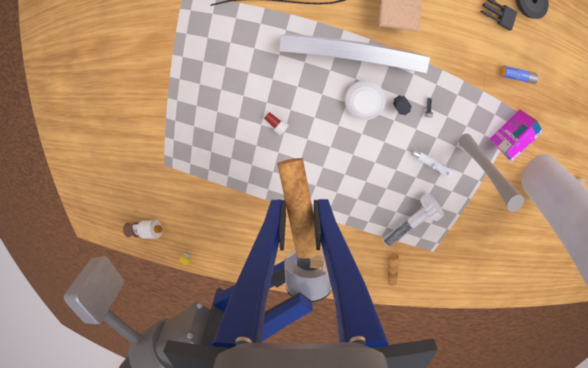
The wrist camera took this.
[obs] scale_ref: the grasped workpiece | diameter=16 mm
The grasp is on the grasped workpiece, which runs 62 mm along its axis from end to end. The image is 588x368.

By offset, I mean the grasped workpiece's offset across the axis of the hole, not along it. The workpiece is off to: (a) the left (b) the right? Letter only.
a

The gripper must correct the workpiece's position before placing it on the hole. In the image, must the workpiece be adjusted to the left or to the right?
To the right

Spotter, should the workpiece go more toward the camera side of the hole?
Yes

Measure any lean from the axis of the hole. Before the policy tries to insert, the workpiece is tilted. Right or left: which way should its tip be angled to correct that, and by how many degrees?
Left, 10.8 degrees

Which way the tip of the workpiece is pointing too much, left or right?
It points too much to the right.

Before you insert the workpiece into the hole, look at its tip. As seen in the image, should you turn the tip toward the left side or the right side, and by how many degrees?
The left side, 10.8 degrees

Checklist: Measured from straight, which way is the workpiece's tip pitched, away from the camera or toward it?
The tip is pitched 13.6° toward the camera.

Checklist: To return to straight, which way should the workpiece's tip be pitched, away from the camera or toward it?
The tip should be pitched 13.6° away from the camera.
